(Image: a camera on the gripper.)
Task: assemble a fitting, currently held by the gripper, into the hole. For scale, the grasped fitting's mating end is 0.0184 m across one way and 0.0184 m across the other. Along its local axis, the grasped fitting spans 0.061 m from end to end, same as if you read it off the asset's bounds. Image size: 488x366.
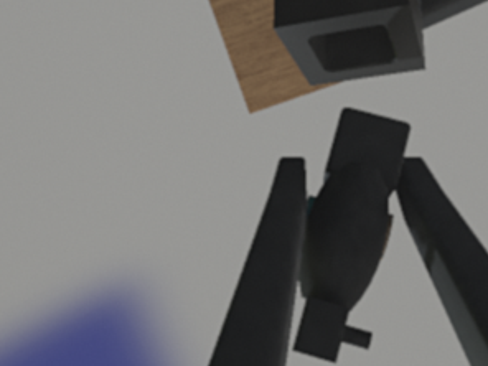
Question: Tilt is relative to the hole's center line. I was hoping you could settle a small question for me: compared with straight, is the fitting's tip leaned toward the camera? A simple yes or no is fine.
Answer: Yes
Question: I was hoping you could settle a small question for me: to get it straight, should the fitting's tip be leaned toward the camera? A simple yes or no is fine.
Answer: No
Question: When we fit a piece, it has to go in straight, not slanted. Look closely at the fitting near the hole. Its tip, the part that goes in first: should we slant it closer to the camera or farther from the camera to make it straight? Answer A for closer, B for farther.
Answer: B
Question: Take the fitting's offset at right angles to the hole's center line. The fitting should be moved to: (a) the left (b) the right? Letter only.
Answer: a
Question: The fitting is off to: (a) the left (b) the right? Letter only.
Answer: b
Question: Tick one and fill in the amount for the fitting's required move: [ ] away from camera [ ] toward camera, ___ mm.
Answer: Toward camera, 15.2 mm
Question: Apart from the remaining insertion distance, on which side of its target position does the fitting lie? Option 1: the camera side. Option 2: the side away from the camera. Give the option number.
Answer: 2
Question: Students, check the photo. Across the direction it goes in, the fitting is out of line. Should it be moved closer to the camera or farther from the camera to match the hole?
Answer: Closer
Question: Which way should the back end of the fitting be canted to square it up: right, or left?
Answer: It should be canted right.
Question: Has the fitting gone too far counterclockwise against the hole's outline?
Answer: No
